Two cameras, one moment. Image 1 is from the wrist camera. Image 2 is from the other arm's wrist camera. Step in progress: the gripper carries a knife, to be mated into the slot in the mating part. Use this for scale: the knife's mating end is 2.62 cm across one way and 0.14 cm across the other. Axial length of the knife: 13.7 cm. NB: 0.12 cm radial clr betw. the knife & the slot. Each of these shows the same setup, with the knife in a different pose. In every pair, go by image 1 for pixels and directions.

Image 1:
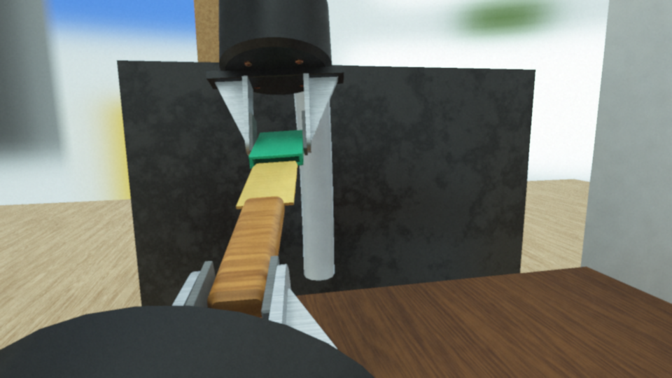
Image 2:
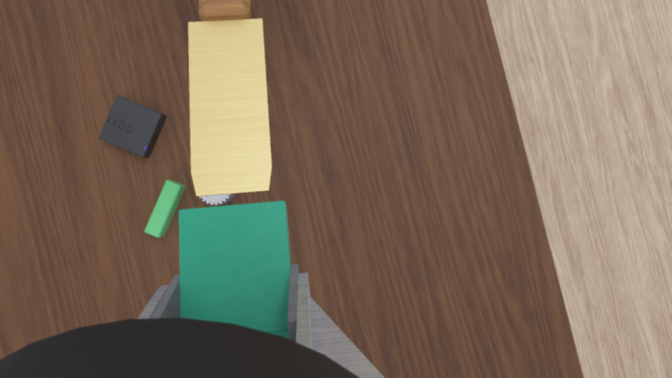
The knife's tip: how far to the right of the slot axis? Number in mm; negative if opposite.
0.2
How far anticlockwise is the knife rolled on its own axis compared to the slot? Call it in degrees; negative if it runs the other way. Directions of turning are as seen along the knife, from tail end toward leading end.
0
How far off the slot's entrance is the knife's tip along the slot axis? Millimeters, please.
4.5 mm

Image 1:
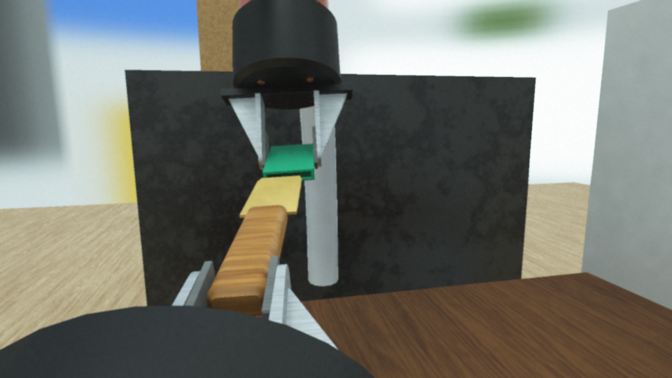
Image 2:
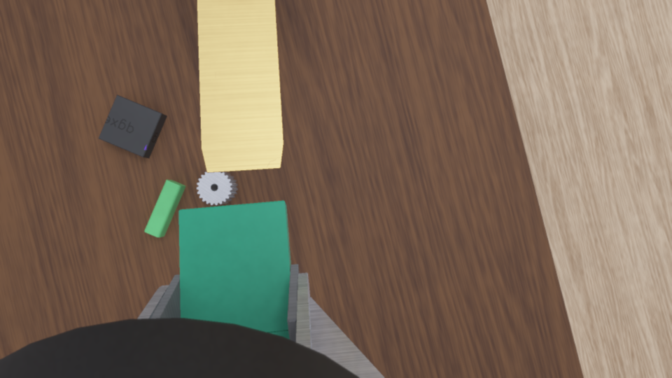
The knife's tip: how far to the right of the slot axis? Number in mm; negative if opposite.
-4.8
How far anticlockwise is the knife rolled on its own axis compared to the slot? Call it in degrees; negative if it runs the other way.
0
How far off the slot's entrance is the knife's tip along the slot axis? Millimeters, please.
11.2 mm

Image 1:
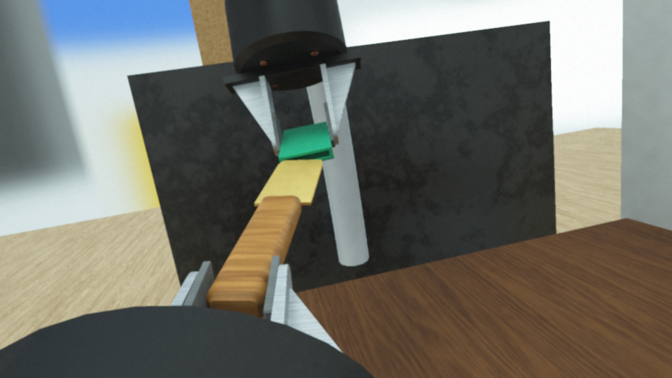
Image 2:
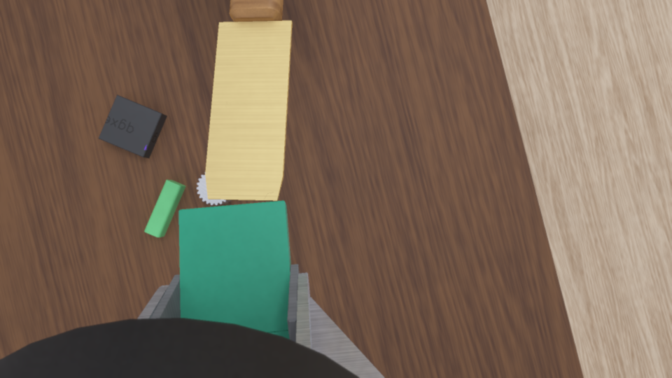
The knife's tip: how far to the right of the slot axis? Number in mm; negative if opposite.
-2.4
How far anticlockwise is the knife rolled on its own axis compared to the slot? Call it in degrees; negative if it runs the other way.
-8
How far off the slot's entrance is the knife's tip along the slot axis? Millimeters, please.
2.2 mm

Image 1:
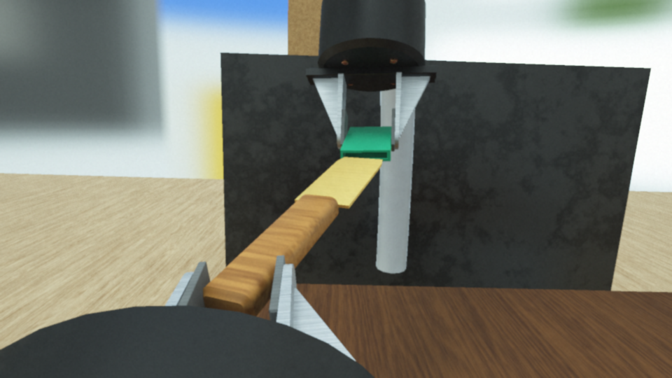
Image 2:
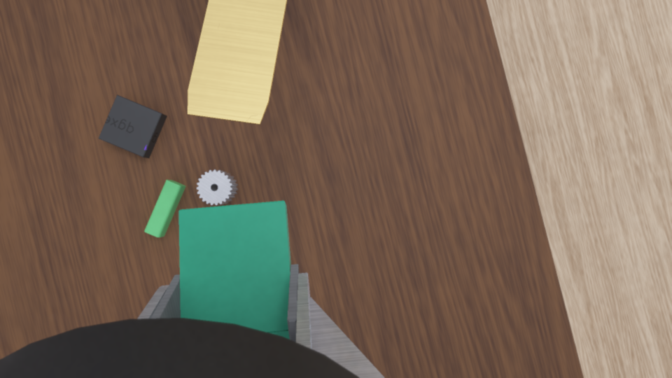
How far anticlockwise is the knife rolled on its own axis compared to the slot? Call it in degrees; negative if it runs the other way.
0
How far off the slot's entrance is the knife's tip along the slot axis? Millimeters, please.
27.7 mm

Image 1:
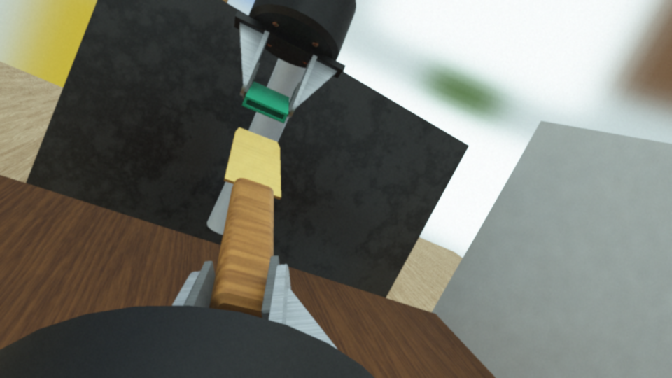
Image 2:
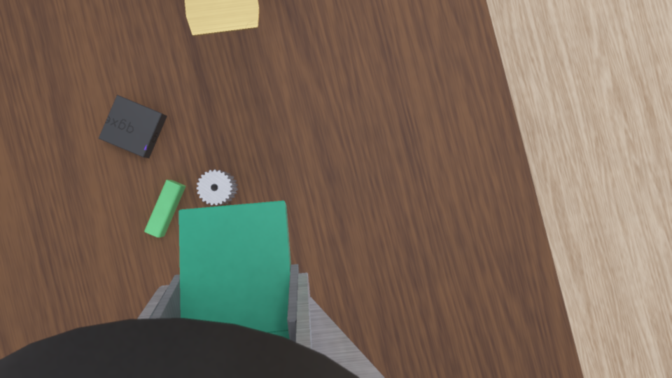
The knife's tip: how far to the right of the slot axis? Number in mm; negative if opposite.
0.3
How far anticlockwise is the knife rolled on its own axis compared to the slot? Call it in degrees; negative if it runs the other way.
0
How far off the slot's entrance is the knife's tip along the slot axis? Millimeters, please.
64.4 mm
